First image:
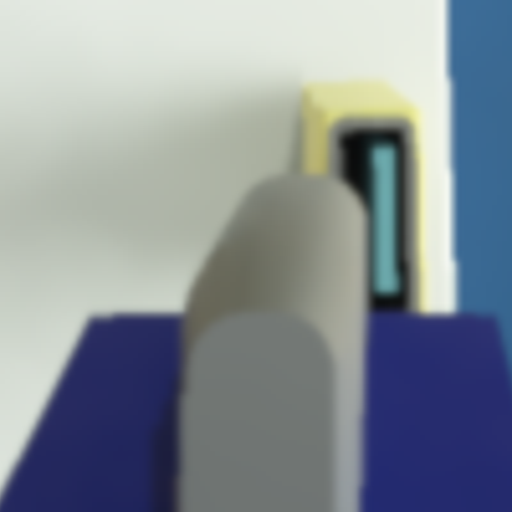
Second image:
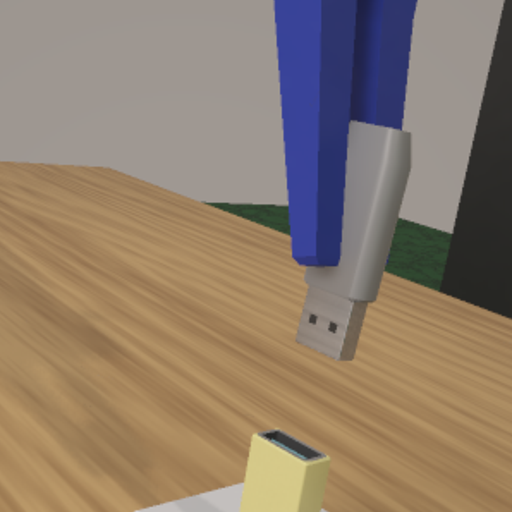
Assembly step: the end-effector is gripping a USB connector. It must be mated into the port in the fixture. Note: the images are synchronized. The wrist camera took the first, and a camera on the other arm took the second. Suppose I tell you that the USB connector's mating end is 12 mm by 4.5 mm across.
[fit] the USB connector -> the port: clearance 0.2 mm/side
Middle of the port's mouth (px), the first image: (373, 220)
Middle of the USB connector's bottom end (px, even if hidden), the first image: (308, 285)
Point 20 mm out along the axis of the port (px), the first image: (399, 267)
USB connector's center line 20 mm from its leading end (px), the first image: (291, 354)
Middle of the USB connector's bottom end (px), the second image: (323, 351)
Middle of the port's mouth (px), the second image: (291, 444)
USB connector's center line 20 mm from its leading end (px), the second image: (348, 252)
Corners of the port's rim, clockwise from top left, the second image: (260, 434), (278, 430), (322, 455), (305, 459)
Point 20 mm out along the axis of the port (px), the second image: (309, 349)
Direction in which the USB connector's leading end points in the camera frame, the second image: [-0.21, 0.95, 0.22]
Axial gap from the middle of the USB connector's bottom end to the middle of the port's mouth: 18.7 mm
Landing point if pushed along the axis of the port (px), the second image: (306, 438)
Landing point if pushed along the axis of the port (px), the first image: (296, 239)
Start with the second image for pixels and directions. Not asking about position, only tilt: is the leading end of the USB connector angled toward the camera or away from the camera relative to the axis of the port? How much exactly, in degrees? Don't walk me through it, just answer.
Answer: 4° toward
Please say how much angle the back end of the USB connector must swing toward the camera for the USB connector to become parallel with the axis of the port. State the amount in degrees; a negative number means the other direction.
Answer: 4
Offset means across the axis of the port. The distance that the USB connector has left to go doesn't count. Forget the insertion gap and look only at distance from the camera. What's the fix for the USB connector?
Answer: Move it toward the camera.
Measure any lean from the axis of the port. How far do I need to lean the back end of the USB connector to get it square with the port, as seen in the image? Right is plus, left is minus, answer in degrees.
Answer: -3°
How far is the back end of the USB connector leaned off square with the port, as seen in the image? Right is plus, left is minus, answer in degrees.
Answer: 3°
